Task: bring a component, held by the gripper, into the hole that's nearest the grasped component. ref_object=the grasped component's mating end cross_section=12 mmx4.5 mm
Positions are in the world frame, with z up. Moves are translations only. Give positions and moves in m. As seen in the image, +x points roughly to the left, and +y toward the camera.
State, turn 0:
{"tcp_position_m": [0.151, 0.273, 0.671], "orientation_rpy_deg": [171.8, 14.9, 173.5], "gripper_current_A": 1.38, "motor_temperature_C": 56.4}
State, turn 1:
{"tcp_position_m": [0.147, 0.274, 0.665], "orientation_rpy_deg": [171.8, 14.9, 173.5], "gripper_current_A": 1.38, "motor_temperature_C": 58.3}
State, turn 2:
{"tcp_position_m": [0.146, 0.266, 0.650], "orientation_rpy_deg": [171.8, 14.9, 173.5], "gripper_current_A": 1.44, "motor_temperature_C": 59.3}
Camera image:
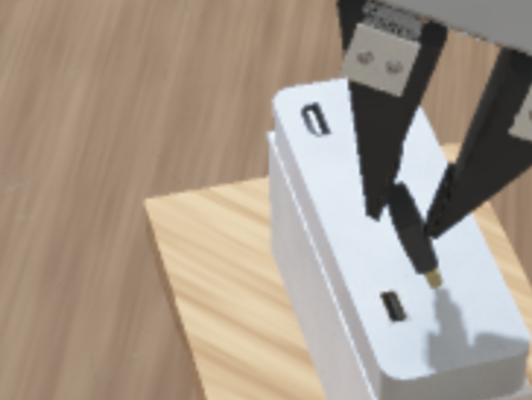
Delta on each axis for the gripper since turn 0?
[-0.005, -0.007, -0.021]

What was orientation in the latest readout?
[171.8, 14.9, 173.5]

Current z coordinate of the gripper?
0.650
